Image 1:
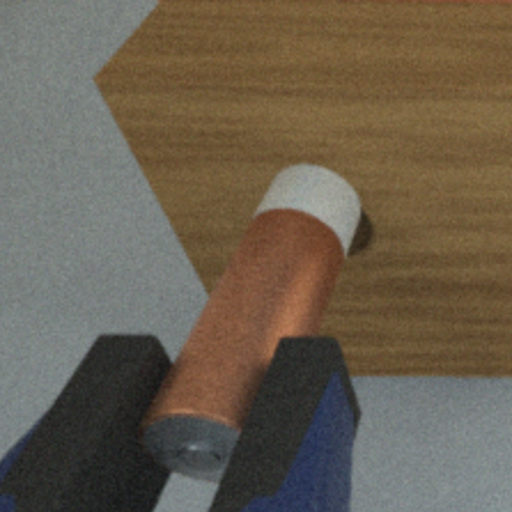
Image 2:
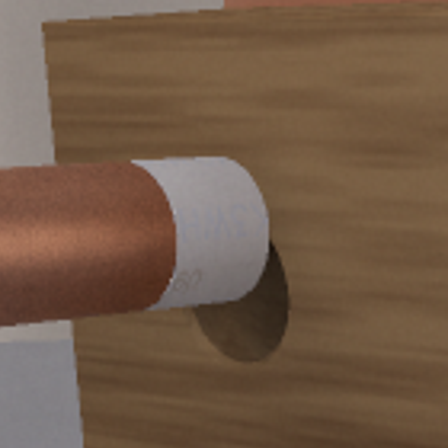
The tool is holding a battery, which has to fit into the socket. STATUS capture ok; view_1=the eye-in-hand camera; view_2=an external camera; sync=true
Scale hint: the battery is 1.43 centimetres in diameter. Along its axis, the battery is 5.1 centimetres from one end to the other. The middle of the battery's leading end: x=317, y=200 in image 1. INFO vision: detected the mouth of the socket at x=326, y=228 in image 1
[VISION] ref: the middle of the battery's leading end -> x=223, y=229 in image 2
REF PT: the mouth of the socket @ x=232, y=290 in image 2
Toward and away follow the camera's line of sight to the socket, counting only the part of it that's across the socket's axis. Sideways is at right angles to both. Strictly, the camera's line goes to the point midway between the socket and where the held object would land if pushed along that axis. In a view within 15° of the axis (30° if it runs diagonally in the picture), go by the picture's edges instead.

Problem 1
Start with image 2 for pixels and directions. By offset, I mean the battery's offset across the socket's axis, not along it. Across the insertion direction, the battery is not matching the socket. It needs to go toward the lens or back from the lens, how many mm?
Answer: Back from the lens, 1 mm.

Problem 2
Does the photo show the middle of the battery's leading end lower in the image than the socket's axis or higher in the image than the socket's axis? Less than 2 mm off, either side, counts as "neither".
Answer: higher

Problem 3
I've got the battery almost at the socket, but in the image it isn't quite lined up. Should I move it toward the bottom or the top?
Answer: bottom

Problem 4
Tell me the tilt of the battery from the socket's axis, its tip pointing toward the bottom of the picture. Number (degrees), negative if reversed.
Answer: +3.5
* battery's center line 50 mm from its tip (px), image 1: x=204, y=451
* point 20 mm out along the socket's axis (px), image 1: x=296, y=313
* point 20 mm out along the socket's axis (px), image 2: x=74, y=321
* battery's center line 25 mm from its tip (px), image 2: x=17, y=246
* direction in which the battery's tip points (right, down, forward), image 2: [0.66, -0.16, 0.73]
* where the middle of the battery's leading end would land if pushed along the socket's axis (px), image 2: x=227, y=228
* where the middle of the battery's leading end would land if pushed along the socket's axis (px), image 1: x=317, y=198

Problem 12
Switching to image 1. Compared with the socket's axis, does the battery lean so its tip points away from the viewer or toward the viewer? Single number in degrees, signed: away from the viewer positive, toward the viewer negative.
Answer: +2.9

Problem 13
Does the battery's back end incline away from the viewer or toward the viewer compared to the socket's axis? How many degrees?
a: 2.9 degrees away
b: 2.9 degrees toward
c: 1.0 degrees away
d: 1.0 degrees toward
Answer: b
